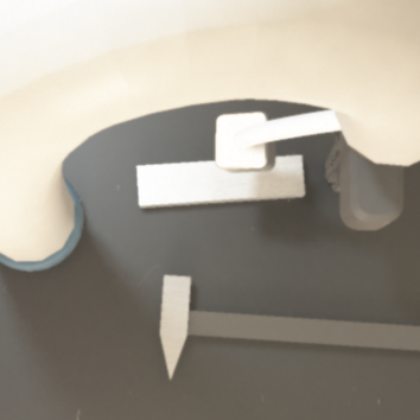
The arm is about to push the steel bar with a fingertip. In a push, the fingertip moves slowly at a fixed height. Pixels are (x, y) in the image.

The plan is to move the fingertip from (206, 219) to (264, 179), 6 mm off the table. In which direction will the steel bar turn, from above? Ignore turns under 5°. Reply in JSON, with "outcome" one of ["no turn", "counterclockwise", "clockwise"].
{"outcome": "counterclockwise"}
